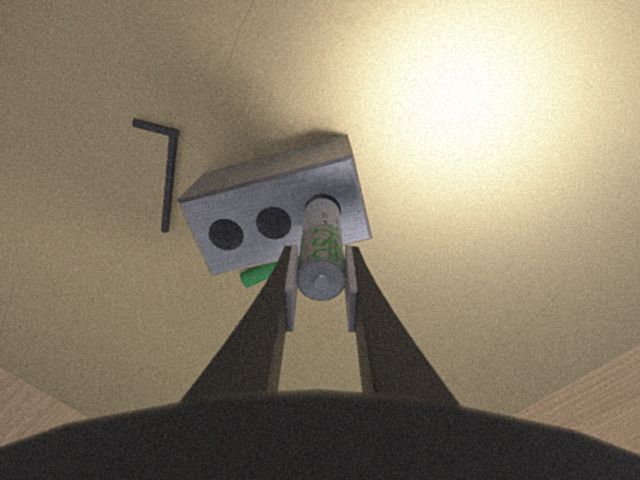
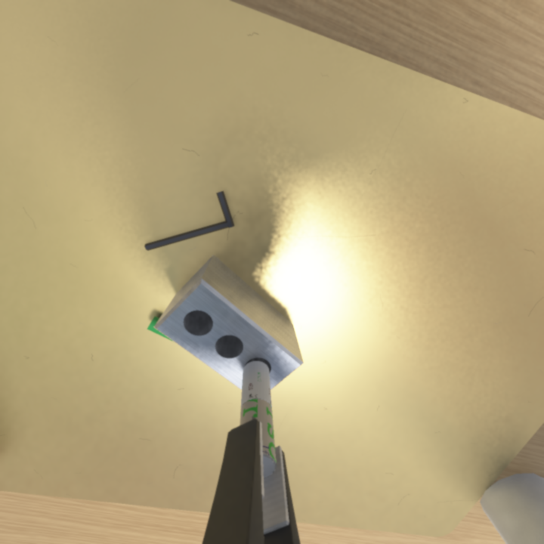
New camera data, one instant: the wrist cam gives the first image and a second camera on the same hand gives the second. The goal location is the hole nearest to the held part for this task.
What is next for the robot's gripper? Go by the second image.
Move the held part 1.0 mm to the right. Then slide it straight in.
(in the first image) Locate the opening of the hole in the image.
(322, 211)
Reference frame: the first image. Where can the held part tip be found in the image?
(321, 214)
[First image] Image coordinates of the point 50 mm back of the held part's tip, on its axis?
(321, 281)
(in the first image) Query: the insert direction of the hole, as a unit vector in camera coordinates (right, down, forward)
[0.01, -0.44, 0.90]
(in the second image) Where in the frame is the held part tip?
(255, 371)
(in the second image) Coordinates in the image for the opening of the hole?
(257, 368)
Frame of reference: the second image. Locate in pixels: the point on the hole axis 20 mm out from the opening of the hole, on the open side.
(258, 397)
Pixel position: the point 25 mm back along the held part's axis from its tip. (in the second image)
(256, 409)
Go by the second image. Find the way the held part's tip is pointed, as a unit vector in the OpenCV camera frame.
[-0.05, -0.35, 0.94]
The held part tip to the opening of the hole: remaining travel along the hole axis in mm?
1.7 mm
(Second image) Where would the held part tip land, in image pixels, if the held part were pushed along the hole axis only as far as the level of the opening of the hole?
(255, 369)
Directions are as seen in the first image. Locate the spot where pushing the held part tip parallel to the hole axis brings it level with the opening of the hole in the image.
(322, 213)
